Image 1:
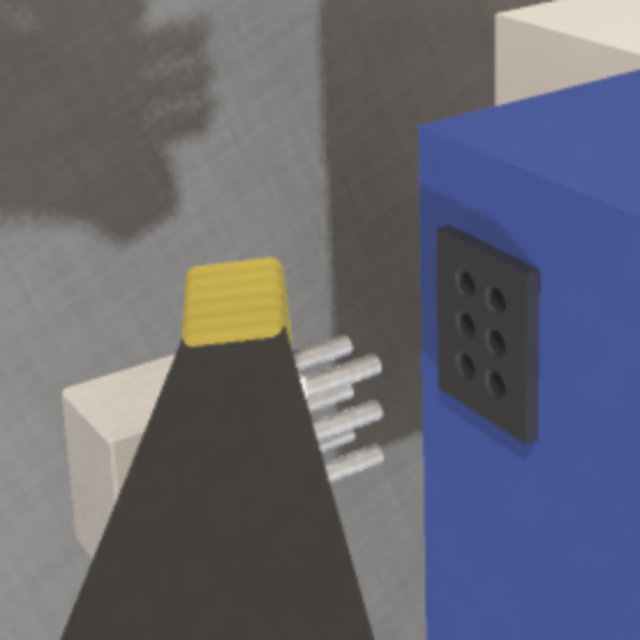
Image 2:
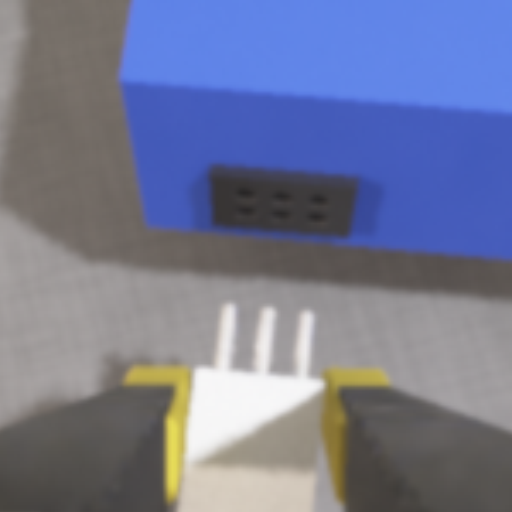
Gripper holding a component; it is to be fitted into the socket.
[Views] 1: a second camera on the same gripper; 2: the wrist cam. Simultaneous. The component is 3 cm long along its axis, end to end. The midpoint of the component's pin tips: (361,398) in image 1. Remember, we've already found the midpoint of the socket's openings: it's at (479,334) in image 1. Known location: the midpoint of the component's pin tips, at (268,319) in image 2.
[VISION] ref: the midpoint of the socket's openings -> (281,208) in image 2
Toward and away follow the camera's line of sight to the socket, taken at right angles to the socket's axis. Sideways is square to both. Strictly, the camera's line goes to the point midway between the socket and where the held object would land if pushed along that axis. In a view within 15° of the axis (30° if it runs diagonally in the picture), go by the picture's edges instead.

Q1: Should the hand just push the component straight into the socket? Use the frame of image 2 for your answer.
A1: Not yet. Move the component 4.0 mm farther from the camera. Then slide it straight in.

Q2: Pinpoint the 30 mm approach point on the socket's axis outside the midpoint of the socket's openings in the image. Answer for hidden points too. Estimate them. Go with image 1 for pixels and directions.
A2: (246,416)

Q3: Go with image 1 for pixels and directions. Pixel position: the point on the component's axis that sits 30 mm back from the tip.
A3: (93,493)

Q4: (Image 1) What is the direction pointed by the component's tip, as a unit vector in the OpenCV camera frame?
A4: [0.87, -0.19, 0.46]

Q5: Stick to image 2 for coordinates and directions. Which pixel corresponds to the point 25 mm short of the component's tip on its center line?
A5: (247,501)

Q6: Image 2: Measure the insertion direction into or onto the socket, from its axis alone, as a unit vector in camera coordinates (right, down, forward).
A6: [0.12, -0.95, 0.30]

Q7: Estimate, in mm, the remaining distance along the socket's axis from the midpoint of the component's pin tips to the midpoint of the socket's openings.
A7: 18.7 mm

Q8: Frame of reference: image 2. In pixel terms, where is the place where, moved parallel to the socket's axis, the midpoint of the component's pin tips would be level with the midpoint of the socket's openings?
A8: (282,194)

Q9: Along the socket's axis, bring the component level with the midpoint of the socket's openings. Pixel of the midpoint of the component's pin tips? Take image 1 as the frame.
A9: (503,347)

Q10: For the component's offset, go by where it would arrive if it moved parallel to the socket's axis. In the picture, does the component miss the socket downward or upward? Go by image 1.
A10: It misses downward in the picture.

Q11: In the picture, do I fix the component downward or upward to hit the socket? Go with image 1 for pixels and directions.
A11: Fix it upward in the picture.
